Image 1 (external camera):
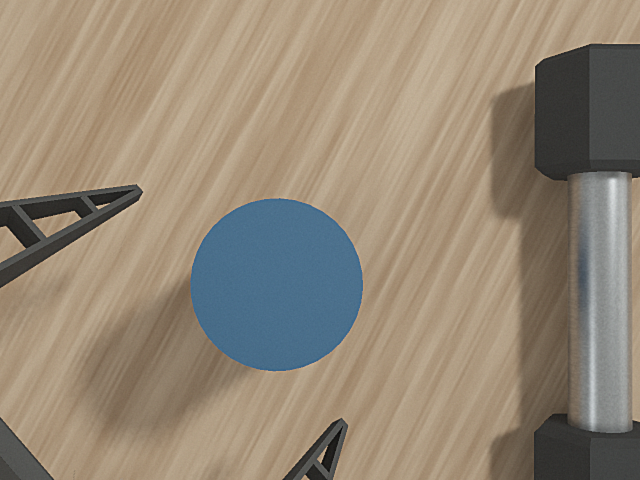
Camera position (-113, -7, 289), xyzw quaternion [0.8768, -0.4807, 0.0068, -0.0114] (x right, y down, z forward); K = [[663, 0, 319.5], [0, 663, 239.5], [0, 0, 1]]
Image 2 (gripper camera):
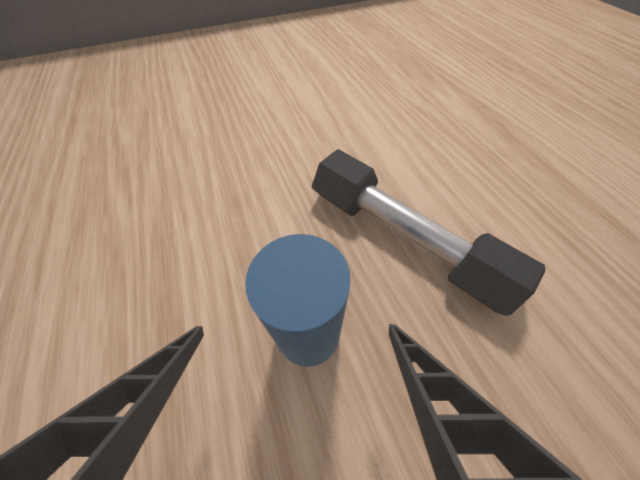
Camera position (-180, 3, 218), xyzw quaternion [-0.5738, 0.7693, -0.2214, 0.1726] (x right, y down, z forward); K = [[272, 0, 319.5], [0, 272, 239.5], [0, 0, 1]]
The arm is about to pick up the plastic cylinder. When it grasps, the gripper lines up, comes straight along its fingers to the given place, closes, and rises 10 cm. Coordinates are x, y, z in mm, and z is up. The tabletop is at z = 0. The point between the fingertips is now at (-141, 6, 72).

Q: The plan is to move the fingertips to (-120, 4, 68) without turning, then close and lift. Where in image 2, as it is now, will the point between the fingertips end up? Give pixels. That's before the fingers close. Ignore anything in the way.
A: (292, 295)

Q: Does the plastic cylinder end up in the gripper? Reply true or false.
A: true

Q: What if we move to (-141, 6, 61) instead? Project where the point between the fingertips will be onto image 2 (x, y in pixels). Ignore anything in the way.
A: (297, 335)

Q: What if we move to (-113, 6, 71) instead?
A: (284, 284)

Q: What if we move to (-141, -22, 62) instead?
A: (345, 320)

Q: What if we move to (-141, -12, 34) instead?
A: (327, 337)

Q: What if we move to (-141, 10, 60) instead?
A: (290, 337)

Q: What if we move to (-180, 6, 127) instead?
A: (312, 417)

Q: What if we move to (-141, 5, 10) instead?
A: (305, 351)

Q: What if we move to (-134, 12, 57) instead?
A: (284, 328)
